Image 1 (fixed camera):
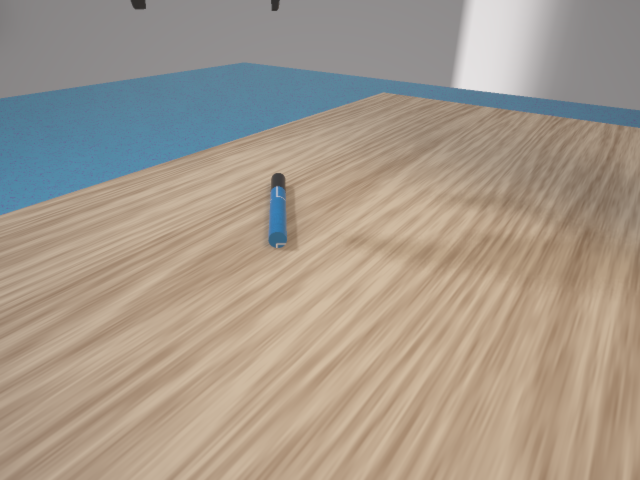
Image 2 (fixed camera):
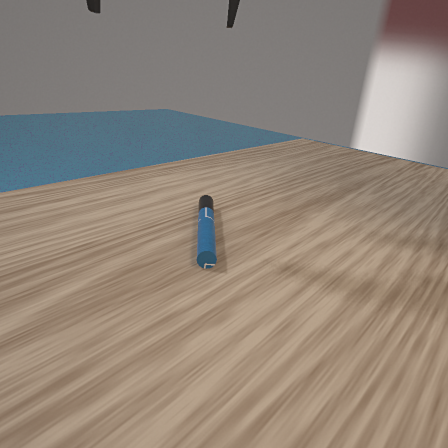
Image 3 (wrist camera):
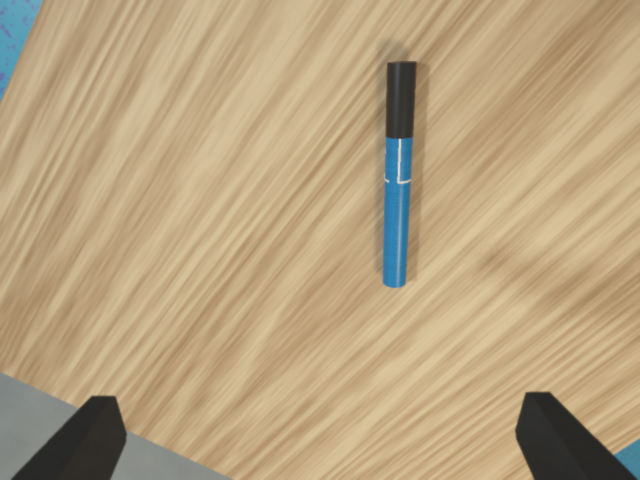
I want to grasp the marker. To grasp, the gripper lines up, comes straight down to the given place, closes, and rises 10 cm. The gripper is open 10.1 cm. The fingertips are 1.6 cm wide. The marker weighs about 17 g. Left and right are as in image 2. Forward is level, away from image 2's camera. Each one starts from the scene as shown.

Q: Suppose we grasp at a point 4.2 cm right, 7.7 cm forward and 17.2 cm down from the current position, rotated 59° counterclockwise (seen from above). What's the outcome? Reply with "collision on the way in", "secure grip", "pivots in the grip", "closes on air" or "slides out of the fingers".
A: slides out of the fingers

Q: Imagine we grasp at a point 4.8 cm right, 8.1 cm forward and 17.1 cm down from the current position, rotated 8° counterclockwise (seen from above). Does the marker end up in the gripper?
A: No

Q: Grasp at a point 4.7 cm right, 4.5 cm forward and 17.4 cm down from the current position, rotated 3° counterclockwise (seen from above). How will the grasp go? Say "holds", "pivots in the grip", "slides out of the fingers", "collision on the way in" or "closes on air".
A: holds

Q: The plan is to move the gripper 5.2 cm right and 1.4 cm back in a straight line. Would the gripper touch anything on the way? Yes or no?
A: No

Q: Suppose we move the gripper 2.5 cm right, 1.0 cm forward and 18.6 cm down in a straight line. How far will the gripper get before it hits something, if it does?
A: About 18.2 cm

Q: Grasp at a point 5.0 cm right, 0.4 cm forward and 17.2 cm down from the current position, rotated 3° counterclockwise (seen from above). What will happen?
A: It's held firmly, and lifts cleanly.
